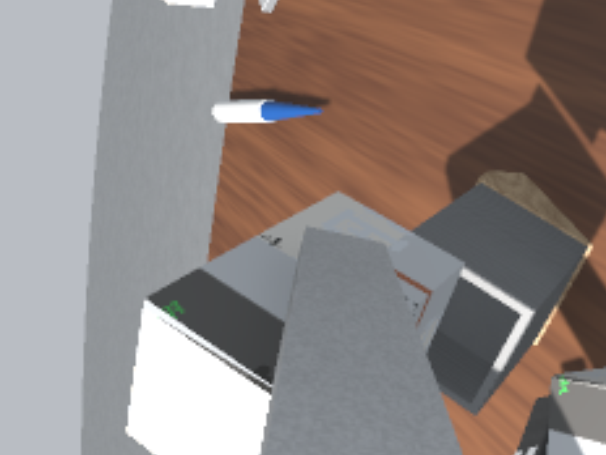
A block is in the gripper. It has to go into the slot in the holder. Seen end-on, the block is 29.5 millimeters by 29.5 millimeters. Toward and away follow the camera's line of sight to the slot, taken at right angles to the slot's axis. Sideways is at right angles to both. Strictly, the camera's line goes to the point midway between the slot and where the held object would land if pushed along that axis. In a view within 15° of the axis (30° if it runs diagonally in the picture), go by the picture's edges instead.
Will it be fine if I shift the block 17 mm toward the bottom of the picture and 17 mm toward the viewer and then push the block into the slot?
No. That move goes the wrong way. Shift the block 17 mm toward the bottom of the picture and 17 mm away from the viewer. Then push it straight in.
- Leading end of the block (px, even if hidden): x=380, y=284
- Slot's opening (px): x=443, y=327
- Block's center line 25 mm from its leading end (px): x=313, y=335
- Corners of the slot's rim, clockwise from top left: x=413, y=246, x=521, y=314, x=471, y=404, x=373, y=339
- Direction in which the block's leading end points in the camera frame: [0.54, -0.41, 0.73]
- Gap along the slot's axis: 30 mm
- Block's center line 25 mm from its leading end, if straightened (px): x=313, y=335
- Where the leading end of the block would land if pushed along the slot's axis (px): x=442, y=236
